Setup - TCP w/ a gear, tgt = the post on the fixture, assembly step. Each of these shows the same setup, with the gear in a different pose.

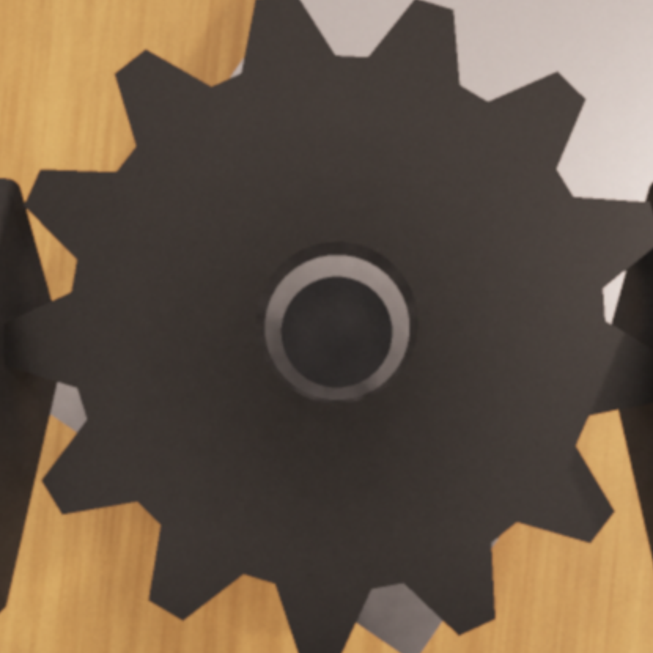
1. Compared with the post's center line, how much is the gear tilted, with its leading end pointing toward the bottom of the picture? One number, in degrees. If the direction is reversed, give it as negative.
0
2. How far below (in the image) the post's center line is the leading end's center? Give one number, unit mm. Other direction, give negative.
0.0

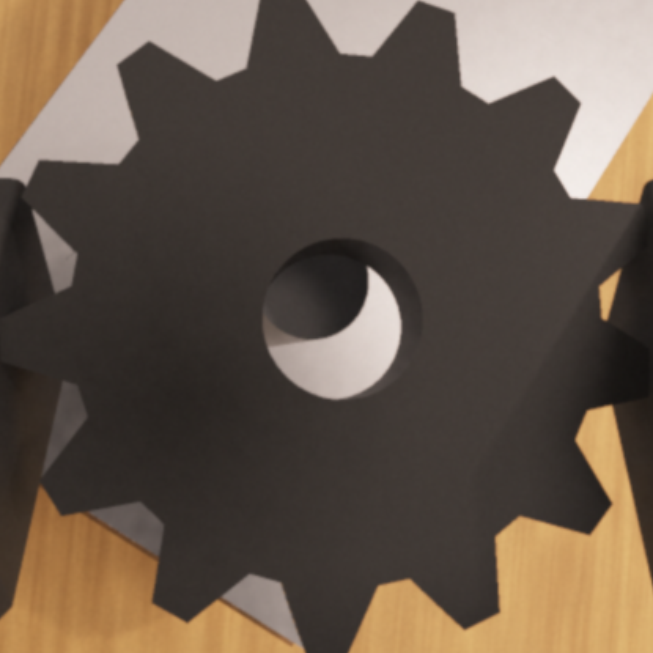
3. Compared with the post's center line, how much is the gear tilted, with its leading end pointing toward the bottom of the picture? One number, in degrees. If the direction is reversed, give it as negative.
1
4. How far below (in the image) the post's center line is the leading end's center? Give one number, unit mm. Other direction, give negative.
4.4

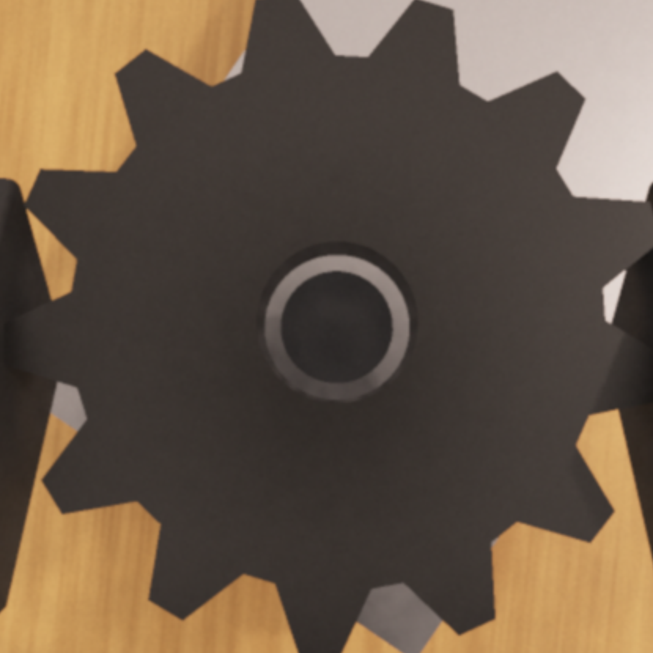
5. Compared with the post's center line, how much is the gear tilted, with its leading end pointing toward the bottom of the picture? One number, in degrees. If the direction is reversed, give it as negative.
0
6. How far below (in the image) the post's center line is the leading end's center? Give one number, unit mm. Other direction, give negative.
0.4

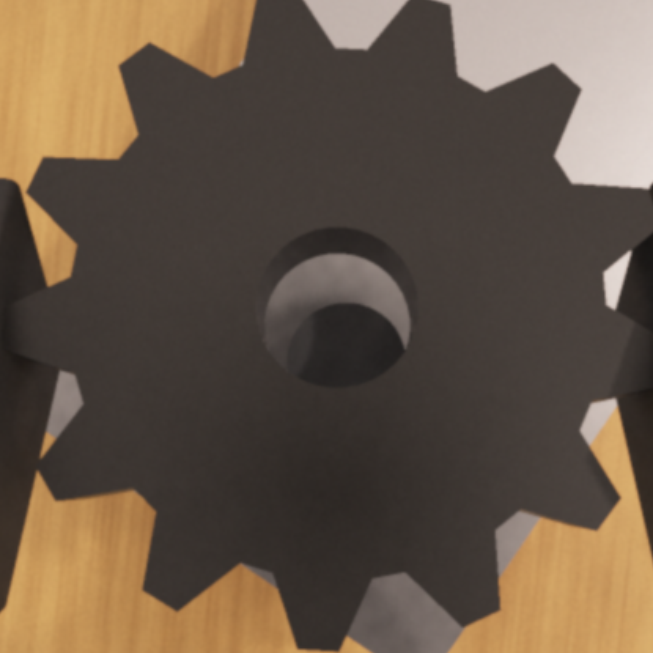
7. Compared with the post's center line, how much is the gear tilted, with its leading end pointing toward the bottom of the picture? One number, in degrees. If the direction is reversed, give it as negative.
7
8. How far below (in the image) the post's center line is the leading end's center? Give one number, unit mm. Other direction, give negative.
-3.3

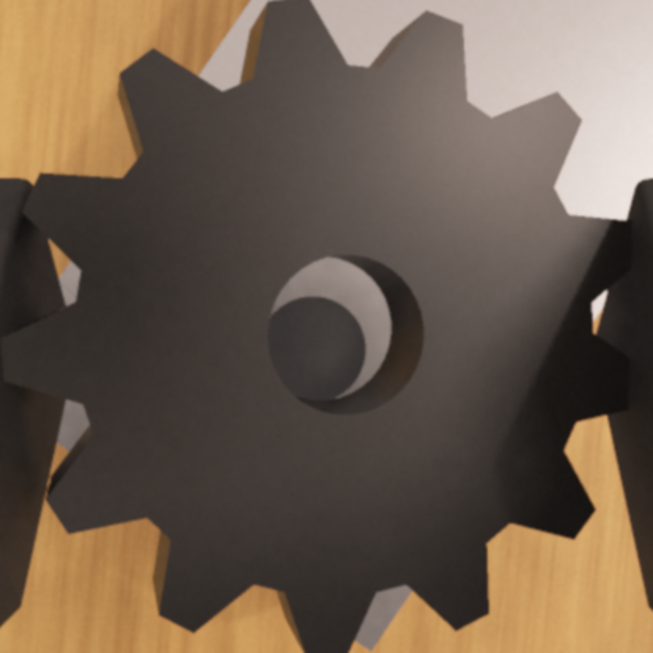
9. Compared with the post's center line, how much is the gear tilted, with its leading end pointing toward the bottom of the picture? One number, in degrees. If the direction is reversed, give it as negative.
-3
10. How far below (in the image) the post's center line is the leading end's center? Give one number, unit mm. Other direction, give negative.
-1.9

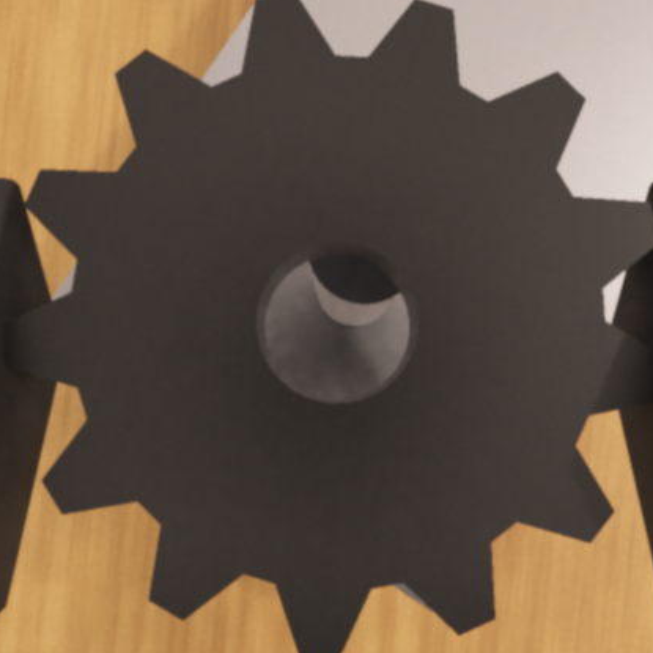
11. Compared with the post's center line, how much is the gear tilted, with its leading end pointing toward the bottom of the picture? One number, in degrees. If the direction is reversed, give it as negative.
0
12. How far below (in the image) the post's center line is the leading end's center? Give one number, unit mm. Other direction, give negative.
7.9
